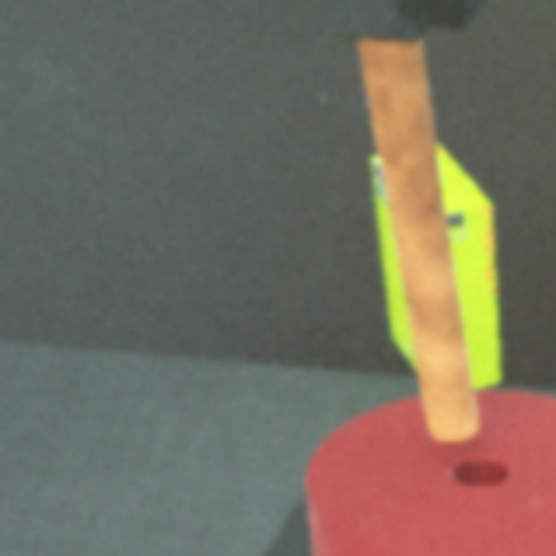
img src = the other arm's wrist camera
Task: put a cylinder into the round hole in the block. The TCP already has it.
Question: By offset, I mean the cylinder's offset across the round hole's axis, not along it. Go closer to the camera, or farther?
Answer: Closer.
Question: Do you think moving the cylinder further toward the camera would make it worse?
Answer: No
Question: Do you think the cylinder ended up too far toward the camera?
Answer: No
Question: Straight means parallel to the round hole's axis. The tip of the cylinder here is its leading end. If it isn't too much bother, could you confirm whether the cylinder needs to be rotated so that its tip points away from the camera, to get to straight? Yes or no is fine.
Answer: No
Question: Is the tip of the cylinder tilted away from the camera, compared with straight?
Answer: Yes
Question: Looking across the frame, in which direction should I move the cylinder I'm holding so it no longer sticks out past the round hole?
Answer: To the right.
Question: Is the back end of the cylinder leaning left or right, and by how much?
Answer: Left, 6°
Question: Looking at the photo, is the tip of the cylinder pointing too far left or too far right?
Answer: It's pointing too far right.
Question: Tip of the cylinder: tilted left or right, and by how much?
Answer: Right by 6°
